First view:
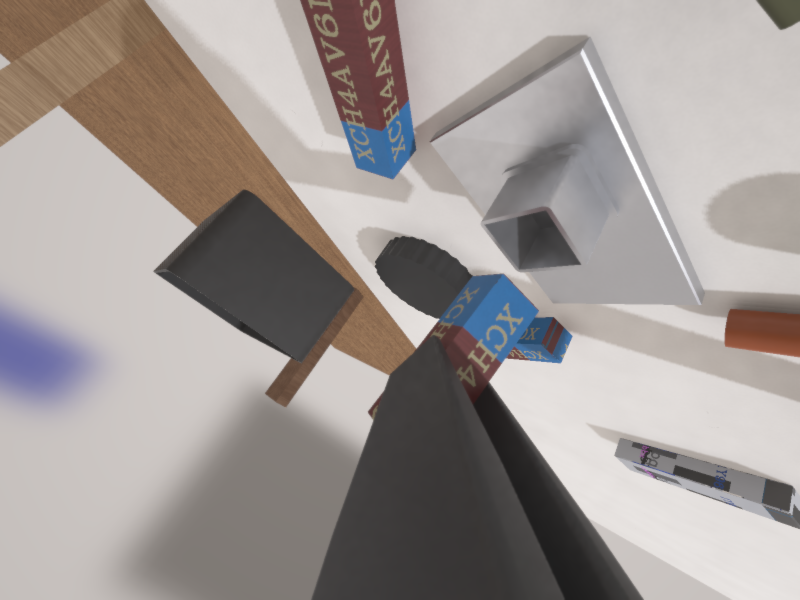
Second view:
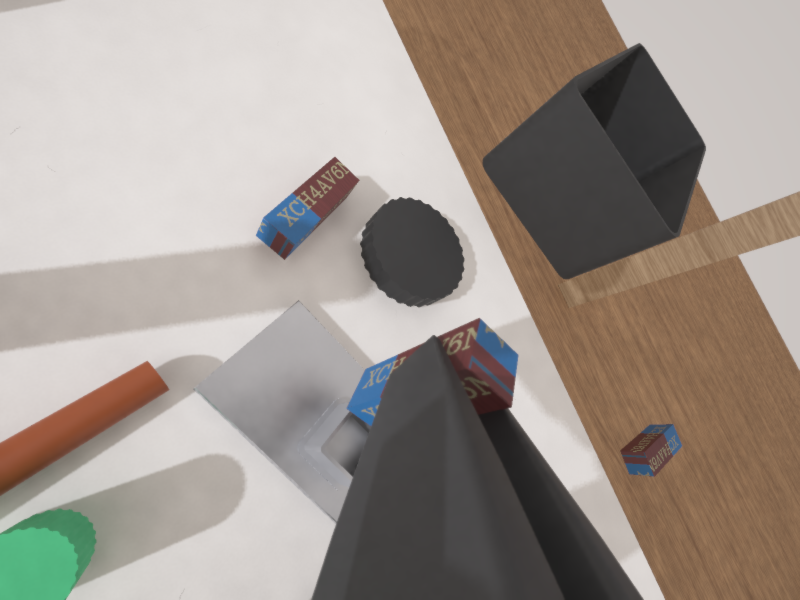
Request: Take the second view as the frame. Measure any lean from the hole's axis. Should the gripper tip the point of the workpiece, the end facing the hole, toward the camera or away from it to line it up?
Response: Away from it

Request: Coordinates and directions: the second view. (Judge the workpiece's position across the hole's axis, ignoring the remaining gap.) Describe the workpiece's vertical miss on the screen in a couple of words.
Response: Too far up

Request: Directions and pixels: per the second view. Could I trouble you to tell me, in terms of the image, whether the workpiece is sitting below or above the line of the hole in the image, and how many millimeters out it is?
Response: Above, 13.8 mm

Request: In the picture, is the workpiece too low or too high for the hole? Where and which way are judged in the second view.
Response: It's too high in the picture.

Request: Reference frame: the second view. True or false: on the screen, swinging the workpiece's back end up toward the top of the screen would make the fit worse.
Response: True

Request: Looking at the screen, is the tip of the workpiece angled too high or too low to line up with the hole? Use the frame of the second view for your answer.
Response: Too low

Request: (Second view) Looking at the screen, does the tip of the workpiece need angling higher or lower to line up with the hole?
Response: Higher

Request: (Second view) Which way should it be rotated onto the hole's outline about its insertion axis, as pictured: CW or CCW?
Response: CW

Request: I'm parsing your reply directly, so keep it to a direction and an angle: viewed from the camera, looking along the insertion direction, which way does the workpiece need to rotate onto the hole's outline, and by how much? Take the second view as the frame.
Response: clockwise 11°
